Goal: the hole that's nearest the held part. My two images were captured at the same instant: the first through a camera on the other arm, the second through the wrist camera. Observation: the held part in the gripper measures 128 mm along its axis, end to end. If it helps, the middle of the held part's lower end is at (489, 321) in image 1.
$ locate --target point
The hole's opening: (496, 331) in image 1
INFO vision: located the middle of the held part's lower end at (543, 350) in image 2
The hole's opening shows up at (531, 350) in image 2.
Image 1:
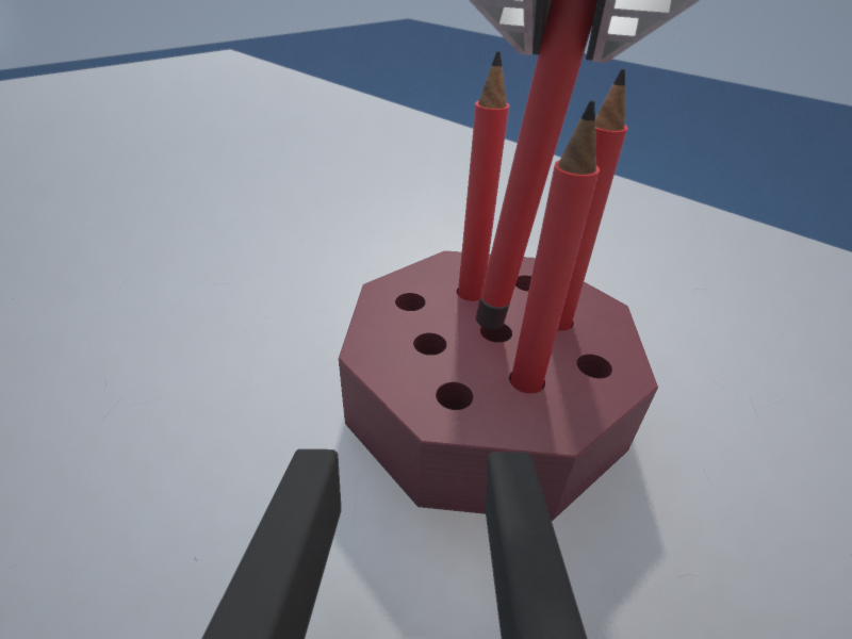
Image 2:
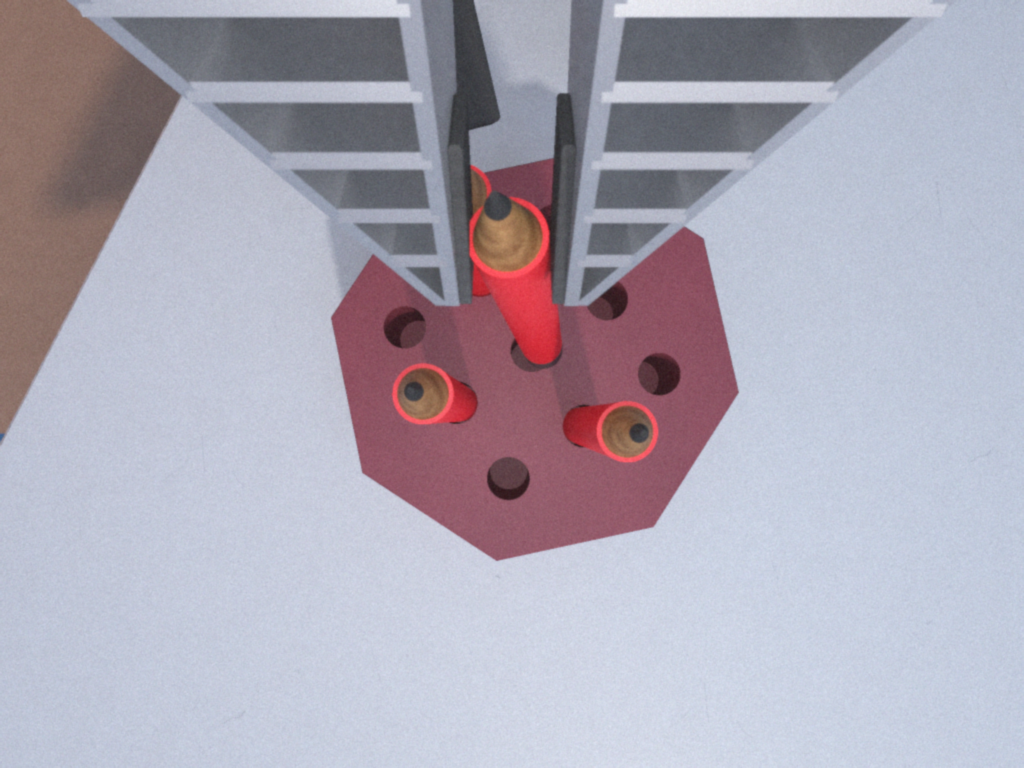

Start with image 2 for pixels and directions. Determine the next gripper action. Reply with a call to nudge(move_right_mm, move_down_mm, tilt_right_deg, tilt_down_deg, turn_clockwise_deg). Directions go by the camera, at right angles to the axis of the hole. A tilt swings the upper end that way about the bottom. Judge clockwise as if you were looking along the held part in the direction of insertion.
nudge(-3.3, -0.2, 5, 3, 0)
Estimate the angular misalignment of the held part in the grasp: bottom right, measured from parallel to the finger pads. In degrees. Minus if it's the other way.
+5
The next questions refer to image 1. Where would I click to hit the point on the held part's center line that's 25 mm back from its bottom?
(502, 271)
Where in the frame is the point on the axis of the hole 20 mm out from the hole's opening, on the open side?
(502, 291)
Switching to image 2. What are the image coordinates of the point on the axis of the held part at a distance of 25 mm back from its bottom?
(539, 336)
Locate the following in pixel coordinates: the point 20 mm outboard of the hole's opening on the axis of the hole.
(533, 343)
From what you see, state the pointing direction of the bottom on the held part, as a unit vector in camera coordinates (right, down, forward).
[0.09, 0.09, 0.99]
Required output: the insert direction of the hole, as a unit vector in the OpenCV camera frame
[0.00, 0.05, 1.00]
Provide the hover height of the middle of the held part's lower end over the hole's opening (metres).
0.0043
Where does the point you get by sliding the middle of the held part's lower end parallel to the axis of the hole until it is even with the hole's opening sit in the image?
(542, 351)
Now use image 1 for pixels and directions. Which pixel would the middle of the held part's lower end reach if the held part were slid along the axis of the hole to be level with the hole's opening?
(488, 329)
